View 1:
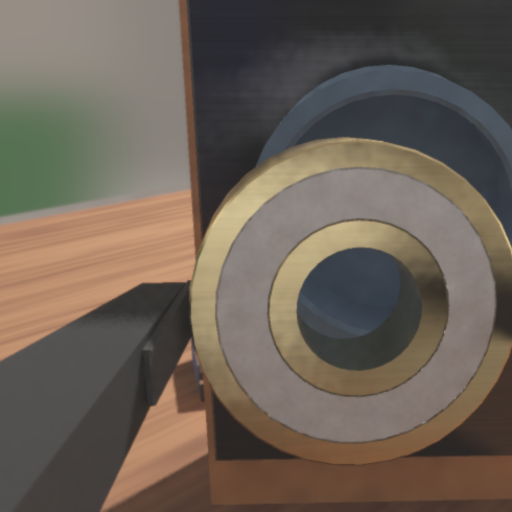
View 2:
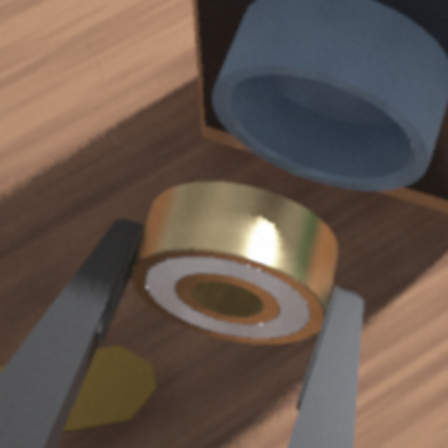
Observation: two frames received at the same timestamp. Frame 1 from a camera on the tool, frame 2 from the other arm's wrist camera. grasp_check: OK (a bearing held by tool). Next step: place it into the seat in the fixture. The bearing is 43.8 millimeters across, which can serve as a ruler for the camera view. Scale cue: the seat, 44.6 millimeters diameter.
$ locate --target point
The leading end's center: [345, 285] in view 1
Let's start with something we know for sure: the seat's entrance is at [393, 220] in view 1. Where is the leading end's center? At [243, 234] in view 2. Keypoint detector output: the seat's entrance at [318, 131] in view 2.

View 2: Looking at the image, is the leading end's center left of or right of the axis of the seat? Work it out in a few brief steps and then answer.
Leading end at [243, 234], seat at [318, 131]
Gap along the axis ≈ 28.9 mm
Pushed straight in, it lands at [283, 128]
Its miss has a component of 34.3 px left
Scale that way ≈ 4.22 px/mm
Offset = 34.3 / 4.22 = 8.1 mm
Final answer: Left
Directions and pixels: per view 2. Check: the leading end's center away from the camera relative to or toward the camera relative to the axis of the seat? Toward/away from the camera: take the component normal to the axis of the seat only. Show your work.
View 2: leading end at [243, 234], seat at [318, 131]
View 1: leading end at [345, 285], seat at [393, 220]
Let g be the gap along the axis, d the offset away from view 2's camera, and s the offset to the right in view 2
s ≈ -8.1 mm
In view 2 it looks 27.8 mm out along the axis: 0.89 g + 0.46 d + 0.01 s = 27.8
In view 1 it looks 7.9 mm out along the axis: 0.22 g + 0.91 d + 0.34 s = 7.9
Solving: g = 28.9 mm, d = 4.7 mm
Final answer: Away
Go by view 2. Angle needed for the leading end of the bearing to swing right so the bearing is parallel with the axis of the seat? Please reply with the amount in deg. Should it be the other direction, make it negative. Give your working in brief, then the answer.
Leading end at [243, 234]
10 mm back along its center line: [233, 273]
If it were straight, that would be at [228, 273]
The difference has a component of 4.9 px right
At about 4.48 px/mm, that's 4.9 / 4.48 = 1.1 mm
Its back end leans asin(1.1 / 10) = 6° that way, so its leading end points left
Final answer: 6
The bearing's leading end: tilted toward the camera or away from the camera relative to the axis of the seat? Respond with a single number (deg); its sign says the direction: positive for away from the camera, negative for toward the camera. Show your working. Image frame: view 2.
Leading end at [243, 234]
10 mm back along its center line: [233, 273]
If it were straight, that would be at [228, 273]
The difference has a component of 1.7 px toward the camera
At about 1.53 px/mm, that's 1.7 / 1.53 = 1.1 mm
Its back end leans asin(1.1 / 10) = 6° that way, so its leading end points away from the camera
Final answer: 6
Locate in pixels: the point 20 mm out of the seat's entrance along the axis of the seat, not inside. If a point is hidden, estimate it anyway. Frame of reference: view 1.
[400, 247]
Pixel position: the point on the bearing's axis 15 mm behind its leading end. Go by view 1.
[358, 307]
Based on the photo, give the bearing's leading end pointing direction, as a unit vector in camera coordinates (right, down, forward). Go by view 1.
[-0.17, -0.20, 0.97]
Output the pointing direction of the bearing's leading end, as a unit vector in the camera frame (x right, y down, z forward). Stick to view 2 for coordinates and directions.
[0.21, -0.79, 0.57]
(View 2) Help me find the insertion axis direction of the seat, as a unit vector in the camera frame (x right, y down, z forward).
[0.33, -0.81, 0.48]
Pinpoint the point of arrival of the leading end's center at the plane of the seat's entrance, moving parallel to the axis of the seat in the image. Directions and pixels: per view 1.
[346, 239]
